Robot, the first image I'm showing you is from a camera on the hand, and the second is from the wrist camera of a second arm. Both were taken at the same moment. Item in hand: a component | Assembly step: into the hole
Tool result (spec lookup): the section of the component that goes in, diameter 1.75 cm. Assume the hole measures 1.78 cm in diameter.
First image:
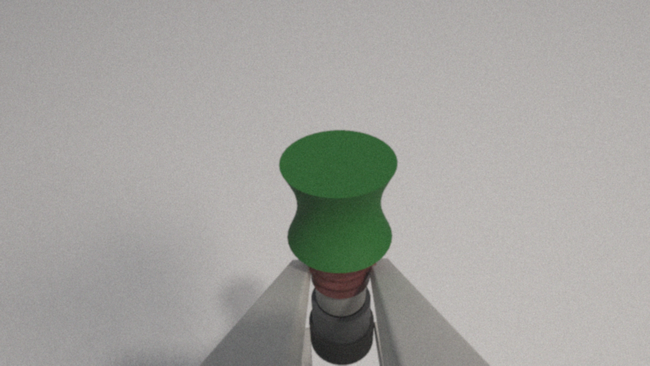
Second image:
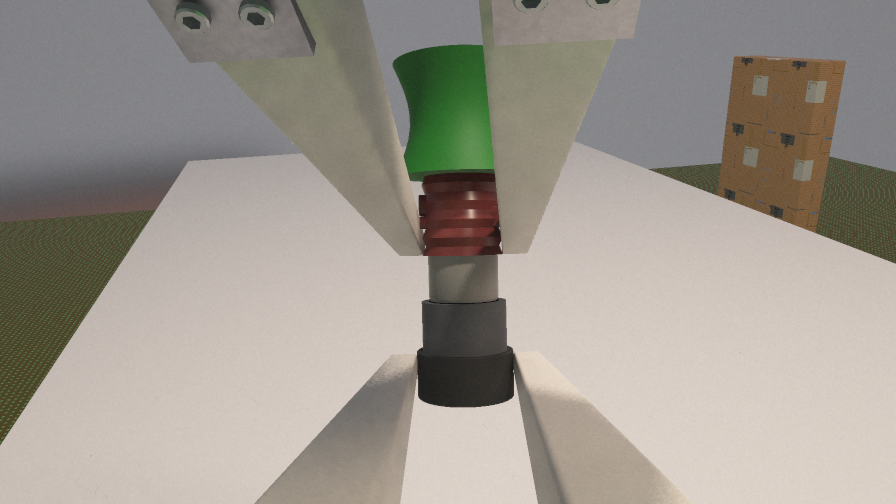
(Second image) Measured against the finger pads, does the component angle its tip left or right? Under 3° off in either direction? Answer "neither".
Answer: neither

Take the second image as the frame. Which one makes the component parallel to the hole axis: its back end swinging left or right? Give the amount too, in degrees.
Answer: 0°
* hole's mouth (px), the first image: (340, 297)
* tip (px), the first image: (340, 296)
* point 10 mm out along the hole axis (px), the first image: (340, 278)
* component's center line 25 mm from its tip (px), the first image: (339, 246)
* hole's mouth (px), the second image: (463, 300)
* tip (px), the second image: (463, 299)
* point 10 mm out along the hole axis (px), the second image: (462, 260)
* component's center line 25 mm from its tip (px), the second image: (461, 200)
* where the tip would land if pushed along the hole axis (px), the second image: (463, 300)
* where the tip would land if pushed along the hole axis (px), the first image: (340, 297)

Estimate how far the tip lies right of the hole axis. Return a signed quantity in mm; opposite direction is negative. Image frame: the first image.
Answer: 0.0

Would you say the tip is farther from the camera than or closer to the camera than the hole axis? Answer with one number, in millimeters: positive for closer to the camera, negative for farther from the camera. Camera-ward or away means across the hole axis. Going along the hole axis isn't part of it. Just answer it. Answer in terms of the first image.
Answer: -0.1
